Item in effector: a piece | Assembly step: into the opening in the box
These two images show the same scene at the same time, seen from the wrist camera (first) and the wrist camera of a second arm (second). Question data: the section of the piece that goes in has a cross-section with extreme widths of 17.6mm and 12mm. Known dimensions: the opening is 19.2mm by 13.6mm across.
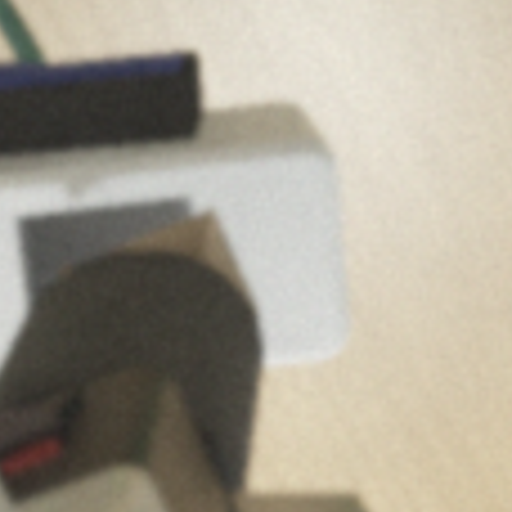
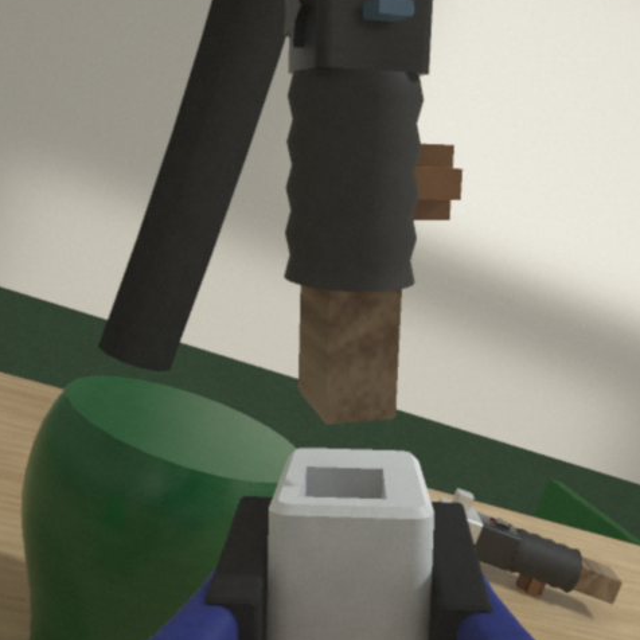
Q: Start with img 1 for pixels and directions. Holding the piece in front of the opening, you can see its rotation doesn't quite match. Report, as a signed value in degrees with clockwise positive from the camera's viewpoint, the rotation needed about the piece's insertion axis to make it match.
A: +19 degrees

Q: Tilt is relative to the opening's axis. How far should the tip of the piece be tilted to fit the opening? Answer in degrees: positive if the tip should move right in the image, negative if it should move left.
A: -9°

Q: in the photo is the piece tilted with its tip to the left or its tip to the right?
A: right
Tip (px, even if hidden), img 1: x=159, y=289
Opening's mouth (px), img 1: x=108, y=265
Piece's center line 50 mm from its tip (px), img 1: x=98, y=481
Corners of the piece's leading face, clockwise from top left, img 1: x=63, y=271, x=211, y=209, x=256, y=307, x=109, y=366
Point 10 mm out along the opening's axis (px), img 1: x=112, y=291
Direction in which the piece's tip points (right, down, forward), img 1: [0.17, -0.37, 0.91]
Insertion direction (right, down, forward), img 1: [0.02, -0.35, 0.94]
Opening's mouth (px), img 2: x=343, y=481
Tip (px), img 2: x=344, y=405
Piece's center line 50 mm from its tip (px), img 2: x=355, y=104
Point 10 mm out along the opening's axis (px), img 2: x=345, y=422
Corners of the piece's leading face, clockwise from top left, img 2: x=300, y=392, x=360, y=388, x=393, y=419, x=326, y=424
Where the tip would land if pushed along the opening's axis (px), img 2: x=342, y=474
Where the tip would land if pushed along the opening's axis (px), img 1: x=152, y=258

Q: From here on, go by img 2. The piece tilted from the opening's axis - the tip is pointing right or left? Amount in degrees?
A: 0°
